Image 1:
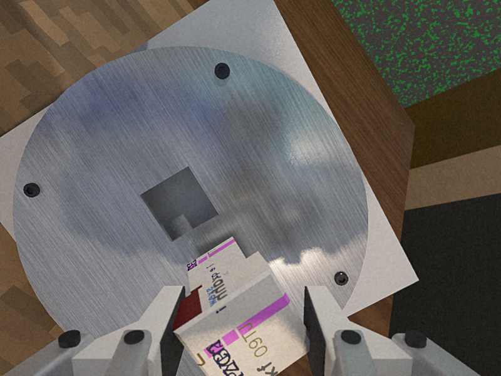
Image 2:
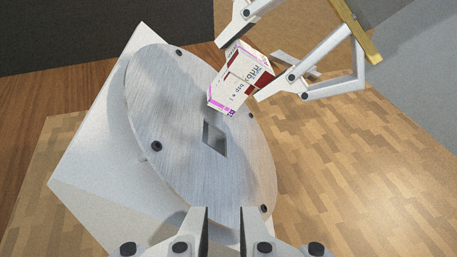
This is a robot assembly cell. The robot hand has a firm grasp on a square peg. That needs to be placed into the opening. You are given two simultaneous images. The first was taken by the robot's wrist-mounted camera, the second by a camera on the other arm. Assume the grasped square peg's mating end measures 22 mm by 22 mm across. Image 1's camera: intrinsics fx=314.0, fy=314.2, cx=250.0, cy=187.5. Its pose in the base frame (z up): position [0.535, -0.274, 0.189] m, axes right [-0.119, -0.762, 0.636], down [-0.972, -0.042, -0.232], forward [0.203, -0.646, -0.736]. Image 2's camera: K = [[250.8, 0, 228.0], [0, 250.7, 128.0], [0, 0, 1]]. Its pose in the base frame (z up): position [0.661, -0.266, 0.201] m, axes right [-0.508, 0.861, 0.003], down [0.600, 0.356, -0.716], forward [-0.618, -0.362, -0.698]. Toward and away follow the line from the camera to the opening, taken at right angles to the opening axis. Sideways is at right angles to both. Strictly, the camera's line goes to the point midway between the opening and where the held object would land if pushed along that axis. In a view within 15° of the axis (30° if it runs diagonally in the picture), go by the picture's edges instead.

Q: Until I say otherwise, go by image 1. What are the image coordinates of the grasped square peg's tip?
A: (222, 270)
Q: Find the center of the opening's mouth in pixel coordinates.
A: (179, 205)
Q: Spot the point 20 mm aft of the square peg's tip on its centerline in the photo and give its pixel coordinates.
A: (231, 293)
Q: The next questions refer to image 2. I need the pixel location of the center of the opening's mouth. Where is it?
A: (215, 137)
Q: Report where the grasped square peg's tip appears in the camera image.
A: (218, 103)
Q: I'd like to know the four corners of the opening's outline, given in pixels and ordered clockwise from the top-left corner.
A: (203, 117), (226, 133), (227, 158), (202, 141)
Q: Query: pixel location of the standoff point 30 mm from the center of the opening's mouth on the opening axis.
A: (247, 115)
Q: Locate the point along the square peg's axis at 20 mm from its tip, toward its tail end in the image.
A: (232, 84)
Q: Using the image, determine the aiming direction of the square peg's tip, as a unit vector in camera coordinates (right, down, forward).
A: [-0.56, 0.67, 0.49]
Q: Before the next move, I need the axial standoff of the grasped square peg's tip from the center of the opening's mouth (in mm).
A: 5.3
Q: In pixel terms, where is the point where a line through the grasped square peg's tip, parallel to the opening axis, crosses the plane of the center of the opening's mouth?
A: (214, 106)
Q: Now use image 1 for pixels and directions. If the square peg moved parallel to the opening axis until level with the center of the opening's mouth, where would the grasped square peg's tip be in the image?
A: (223, 265)
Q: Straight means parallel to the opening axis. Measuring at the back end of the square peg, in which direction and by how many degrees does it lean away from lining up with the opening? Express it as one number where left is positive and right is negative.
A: -12°
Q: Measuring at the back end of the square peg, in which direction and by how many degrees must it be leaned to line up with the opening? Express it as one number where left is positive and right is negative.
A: +12°
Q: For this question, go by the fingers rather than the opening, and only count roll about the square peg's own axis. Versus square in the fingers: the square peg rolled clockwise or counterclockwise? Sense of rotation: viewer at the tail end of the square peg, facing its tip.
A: counterclockwise
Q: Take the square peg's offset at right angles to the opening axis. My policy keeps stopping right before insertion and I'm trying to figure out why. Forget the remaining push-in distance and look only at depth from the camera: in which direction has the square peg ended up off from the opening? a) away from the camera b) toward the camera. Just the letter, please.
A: a
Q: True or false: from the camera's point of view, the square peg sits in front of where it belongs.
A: False
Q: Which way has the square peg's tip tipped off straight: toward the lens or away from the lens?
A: Away from the lens, by 7°.
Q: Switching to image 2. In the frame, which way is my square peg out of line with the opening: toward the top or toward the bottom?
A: top
